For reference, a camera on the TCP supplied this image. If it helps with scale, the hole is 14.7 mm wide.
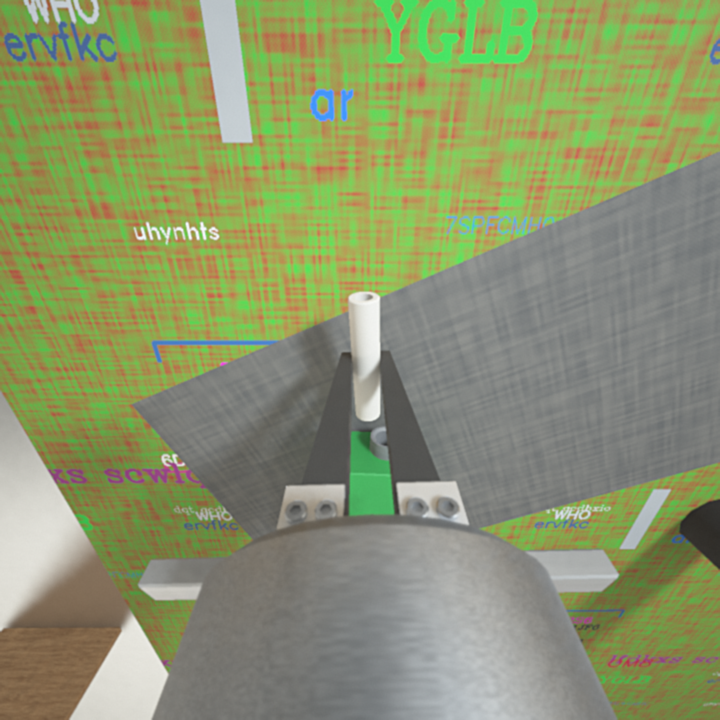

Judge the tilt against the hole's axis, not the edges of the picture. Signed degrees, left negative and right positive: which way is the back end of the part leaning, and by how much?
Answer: -5°
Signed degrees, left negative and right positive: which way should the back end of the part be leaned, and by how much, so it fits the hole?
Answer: +5°
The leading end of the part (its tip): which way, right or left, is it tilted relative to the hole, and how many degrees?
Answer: Right, 5°
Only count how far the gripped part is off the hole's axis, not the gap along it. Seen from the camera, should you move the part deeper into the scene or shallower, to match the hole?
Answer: Deeper
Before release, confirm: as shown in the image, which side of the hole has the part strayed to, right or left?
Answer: Left
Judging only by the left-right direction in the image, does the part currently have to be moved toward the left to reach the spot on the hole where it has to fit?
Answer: No
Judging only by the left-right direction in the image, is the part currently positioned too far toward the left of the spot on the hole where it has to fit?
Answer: Yes
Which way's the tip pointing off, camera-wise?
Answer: Away from the camera.
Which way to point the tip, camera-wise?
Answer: Toward the camera.
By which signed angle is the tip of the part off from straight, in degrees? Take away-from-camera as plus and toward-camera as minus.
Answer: +11°
